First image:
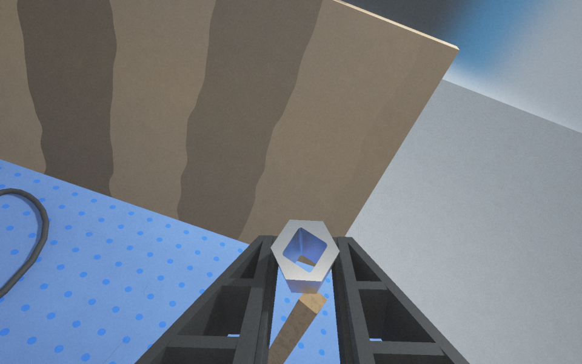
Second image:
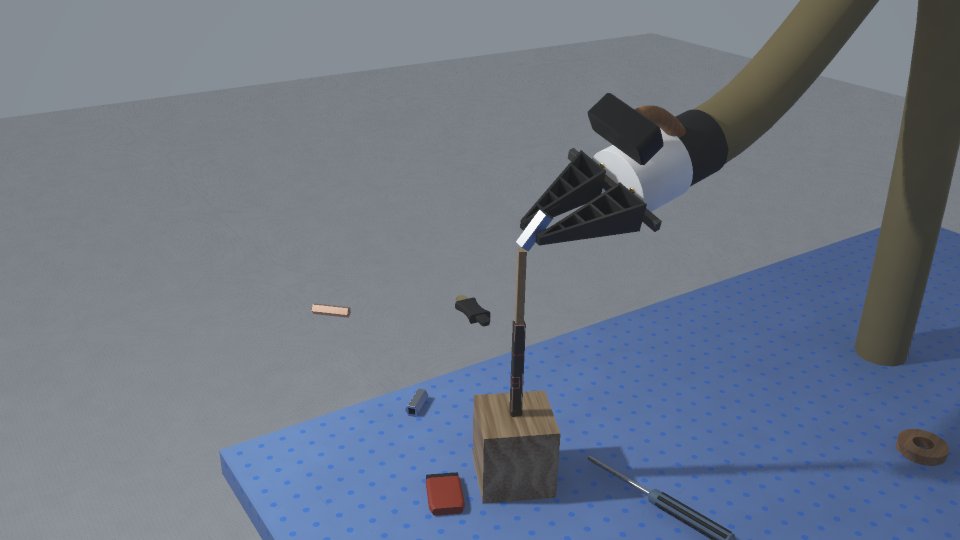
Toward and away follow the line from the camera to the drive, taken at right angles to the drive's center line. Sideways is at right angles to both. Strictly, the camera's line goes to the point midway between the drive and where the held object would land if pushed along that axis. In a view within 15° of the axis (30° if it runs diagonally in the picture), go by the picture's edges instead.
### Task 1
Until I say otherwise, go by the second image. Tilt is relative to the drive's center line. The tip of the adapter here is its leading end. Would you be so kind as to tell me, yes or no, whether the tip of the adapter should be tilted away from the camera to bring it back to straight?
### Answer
Yes
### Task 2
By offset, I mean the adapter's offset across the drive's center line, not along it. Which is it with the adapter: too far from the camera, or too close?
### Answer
Too close to the camera, 6.1 mm.
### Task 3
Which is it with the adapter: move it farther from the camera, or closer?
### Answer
Move it farther from the camera, 6.1 mm.
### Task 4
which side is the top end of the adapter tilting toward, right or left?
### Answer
right
